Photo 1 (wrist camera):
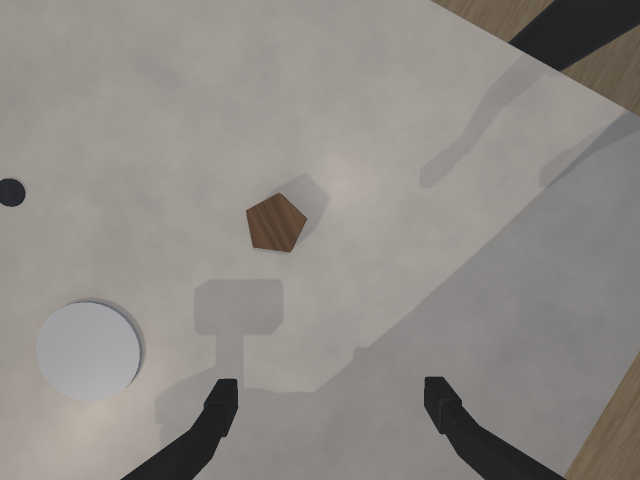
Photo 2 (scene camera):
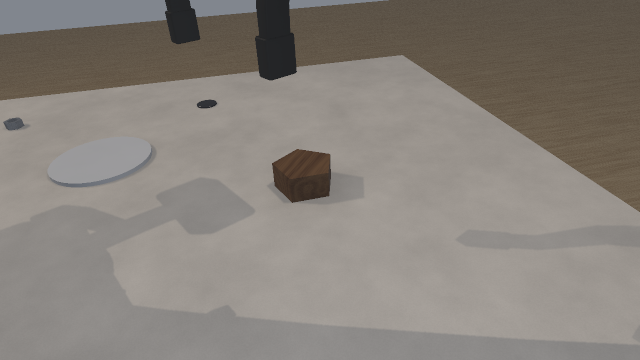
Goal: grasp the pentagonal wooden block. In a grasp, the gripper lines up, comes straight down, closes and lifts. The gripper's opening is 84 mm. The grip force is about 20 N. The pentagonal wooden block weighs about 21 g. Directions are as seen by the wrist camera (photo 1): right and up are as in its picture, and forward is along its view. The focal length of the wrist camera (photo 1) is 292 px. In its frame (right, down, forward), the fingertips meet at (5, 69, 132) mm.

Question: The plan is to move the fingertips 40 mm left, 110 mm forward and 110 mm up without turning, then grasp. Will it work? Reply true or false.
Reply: false

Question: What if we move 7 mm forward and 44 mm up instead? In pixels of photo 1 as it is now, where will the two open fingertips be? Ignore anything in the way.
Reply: (242, 292) and (418, 291)

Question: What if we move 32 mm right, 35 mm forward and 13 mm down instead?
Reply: (312, 383) and (458, 382)

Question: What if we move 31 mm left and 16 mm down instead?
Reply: (169, 430) and (355, 428)

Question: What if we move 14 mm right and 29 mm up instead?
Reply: (269, 330) and (455, 328)
